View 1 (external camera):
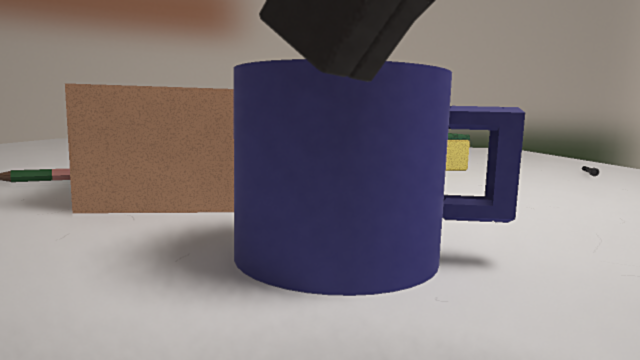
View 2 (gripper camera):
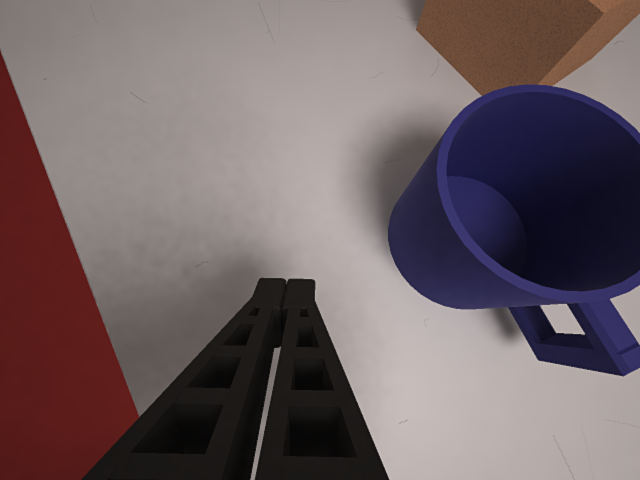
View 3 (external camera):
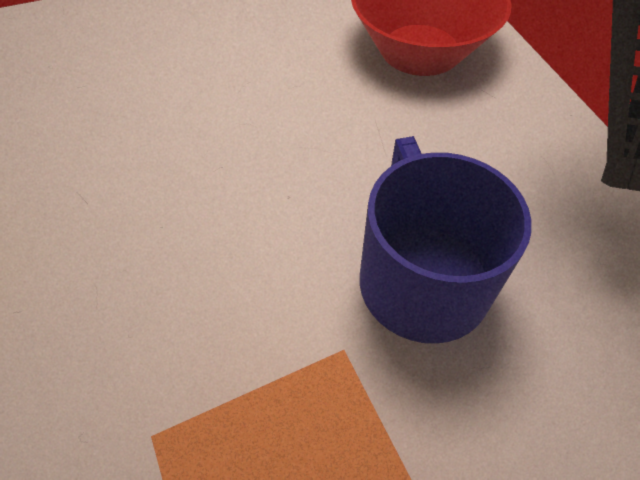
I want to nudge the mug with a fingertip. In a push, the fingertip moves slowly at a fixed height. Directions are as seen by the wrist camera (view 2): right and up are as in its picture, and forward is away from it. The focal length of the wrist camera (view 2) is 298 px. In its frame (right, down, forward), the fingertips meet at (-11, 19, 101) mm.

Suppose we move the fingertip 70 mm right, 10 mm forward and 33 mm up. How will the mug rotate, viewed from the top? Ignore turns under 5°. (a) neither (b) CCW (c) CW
c
